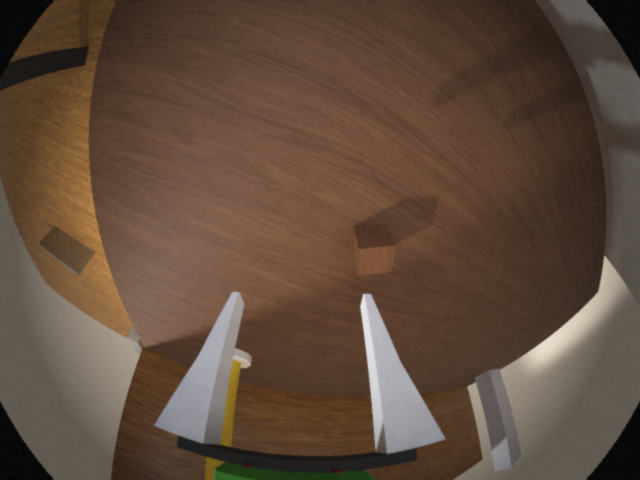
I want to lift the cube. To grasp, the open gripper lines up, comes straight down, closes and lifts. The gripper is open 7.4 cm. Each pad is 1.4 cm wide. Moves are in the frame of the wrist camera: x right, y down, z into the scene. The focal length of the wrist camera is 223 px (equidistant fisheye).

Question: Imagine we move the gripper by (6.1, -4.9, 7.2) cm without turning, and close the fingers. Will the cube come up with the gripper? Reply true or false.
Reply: false

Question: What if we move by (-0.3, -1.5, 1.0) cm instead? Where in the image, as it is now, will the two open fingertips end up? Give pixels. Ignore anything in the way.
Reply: (241, 272) and (355, 273)

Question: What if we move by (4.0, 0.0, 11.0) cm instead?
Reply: (312, 273) and (379, 272)

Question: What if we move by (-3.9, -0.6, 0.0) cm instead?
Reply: (188, 284) and (297, 290)

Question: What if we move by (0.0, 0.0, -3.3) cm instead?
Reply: (220, 313) and (374, 317)
